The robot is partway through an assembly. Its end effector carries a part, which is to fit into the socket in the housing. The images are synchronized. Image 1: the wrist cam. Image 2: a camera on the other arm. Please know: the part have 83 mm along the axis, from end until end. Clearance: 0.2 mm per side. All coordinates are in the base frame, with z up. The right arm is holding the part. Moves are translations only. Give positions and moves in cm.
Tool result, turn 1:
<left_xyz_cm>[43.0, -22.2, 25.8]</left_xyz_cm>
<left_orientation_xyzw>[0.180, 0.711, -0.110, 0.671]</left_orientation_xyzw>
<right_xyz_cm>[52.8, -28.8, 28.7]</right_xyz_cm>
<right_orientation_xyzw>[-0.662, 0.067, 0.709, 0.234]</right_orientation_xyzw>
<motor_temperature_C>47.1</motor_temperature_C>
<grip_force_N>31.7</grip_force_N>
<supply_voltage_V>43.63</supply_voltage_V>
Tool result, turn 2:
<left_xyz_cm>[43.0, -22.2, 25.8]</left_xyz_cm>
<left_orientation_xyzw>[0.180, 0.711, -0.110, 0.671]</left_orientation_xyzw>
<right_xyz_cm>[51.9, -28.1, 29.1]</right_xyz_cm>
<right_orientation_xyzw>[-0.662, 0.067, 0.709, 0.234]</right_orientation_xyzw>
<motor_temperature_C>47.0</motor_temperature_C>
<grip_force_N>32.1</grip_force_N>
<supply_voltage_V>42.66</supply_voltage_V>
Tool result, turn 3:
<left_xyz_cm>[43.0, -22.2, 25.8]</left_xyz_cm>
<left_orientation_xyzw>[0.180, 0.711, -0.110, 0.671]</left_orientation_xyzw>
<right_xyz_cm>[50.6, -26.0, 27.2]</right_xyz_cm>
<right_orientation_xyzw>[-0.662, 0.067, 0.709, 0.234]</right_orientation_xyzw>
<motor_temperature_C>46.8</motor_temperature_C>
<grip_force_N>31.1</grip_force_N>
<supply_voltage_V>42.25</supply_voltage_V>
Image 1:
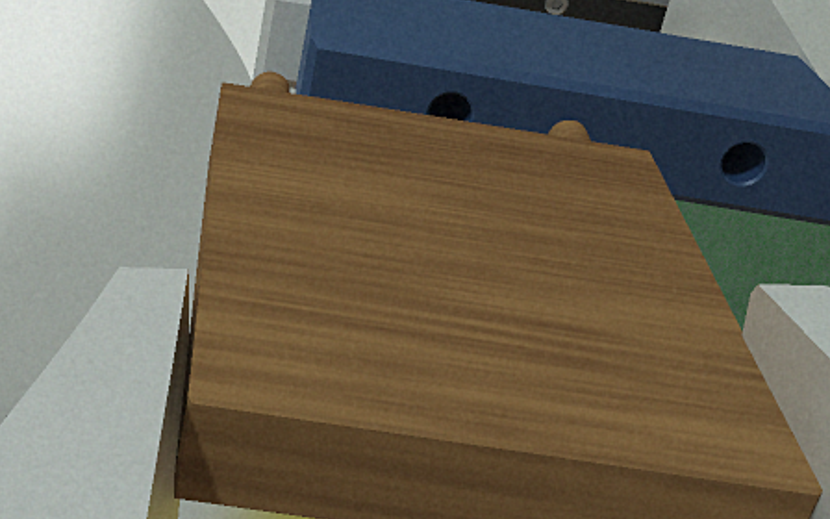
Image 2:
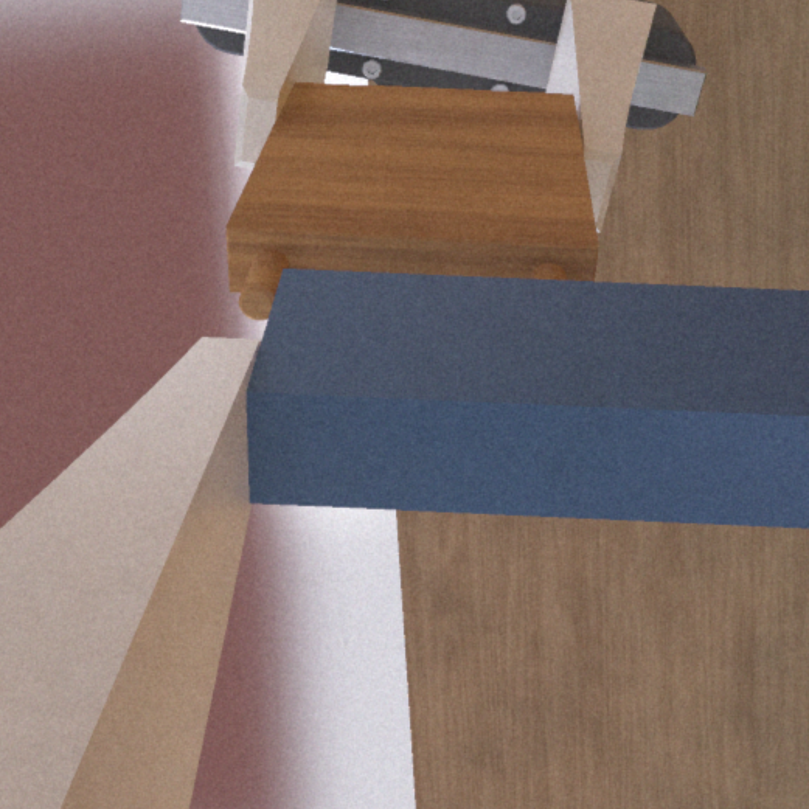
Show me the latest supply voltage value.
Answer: 42.25 V
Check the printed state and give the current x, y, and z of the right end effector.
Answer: [50.6, -26.0, 27.2]
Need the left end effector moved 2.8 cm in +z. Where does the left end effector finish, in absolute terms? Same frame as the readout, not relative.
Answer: [43.0, -22.2, 28.6]
